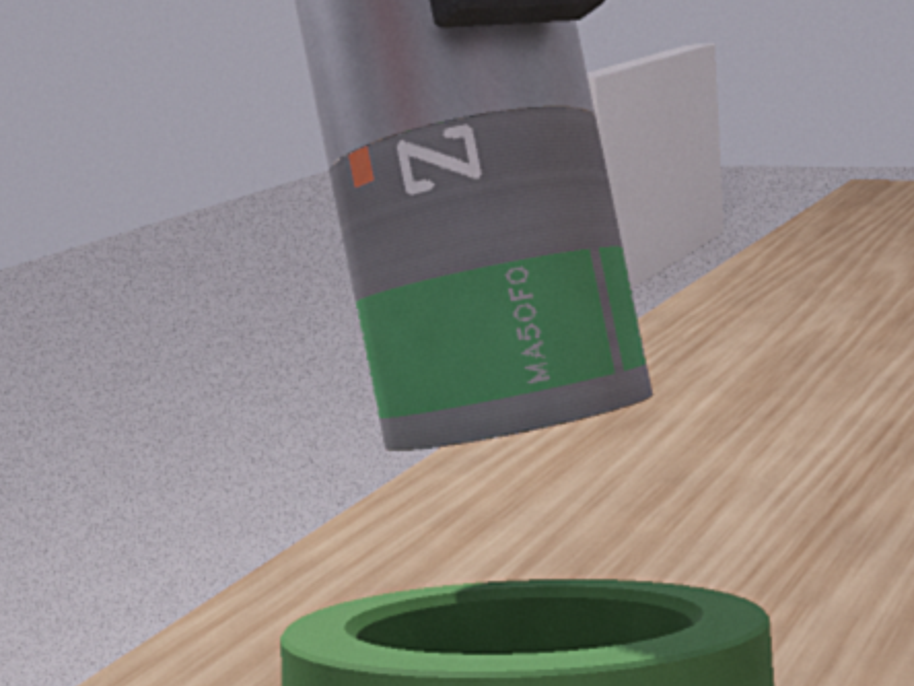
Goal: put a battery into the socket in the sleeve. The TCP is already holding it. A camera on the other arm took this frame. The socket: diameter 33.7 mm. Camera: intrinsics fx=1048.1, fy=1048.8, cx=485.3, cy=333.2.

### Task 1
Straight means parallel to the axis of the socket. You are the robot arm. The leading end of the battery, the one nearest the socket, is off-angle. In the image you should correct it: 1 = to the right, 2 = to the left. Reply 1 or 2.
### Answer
2

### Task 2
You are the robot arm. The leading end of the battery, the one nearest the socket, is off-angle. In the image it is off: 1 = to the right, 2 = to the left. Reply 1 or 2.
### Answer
1

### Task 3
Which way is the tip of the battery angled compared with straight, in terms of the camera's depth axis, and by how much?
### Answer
Away from the camera, 4°

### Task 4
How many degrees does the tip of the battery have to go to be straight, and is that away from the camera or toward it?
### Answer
4°, toward the camera

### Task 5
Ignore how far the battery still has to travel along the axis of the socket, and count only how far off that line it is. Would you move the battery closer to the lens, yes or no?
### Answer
Yes

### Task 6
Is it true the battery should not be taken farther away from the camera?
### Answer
Yes

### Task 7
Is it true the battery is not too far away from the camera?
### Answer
No
